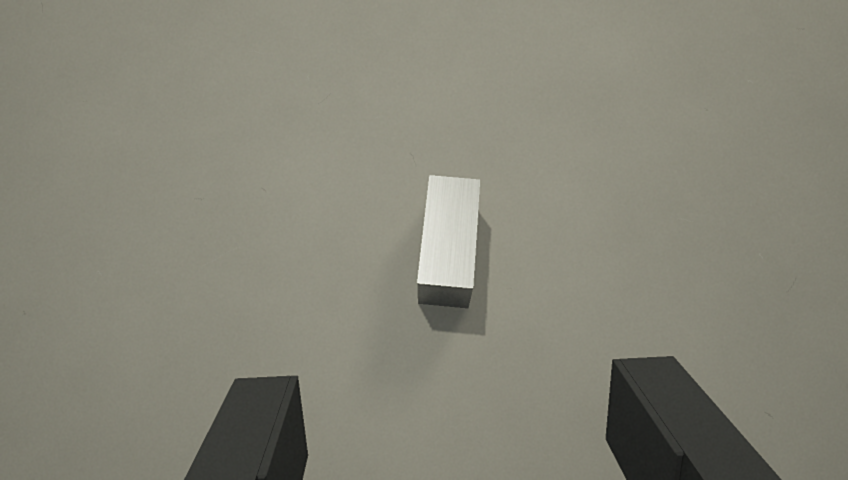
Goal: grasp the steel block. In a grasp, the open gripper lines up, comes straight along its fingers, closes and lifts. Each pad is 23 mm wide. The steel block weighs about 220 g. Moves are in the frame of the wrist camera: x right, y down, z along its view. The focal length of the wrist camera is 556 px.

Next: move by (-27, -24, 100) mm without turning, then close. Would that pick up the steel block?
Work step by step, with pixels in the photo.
Open fingertips: (291, 281) and (465, 273)
Their height above the table: 15 mm
Way in: a finger hits the steel block at (472, 287).
Answer: No

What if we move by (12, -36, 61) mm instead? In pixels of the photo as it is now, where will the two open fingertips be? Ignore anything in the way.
(375, 257) and (584, 247)

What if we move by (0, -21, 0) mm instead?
(303, 328) and (608, 313)
